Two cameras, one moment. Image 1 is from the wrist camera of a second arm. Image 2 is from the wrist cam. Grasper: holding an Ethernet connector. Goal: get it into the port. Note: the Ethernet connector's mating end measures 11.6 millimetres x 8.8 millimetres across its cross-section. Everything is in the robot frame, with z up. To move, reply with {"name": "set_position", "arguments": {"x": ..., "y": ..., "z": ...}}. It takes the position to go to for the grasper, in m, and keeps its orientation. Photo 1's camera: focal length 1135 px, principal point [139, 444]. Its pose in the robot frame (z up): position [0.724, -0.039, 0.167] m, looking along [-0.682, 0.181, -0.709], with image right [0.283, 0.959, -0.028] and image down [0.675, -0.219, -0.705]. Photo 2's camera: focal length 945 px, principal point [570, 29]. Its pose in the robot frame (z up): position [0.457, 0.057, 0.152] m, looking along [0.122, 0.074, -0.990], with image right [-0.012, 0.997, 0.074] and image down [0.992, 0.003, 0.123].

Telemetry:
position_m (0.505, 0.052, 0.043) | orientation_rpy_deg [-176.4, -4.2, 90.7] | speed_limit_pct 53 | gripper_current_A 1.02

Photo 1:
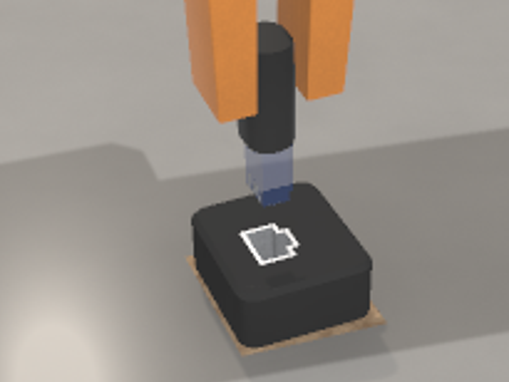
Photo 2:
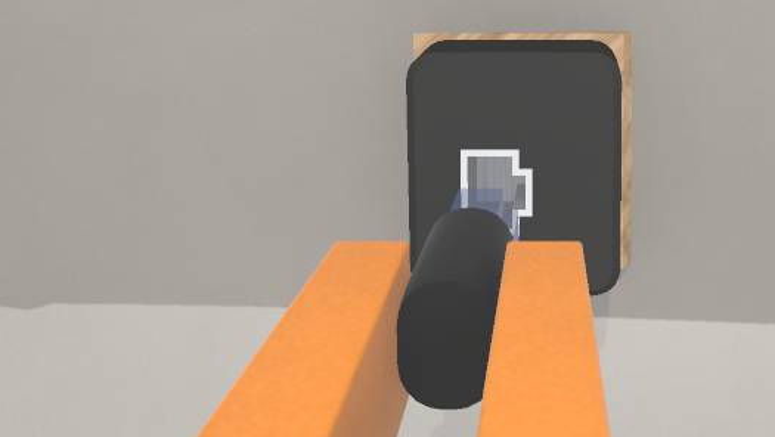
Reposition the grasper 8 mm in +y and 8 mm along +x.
{"name": "set_position", "arguments": {"x": 0.513, "y": 0.060, "z": 0.043}}
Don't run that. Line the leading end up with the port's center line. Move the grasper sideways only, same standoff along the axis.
{"name": "set_position", "arguments": {"x": 0.505, "y": 0.052, "z": 0.043}}
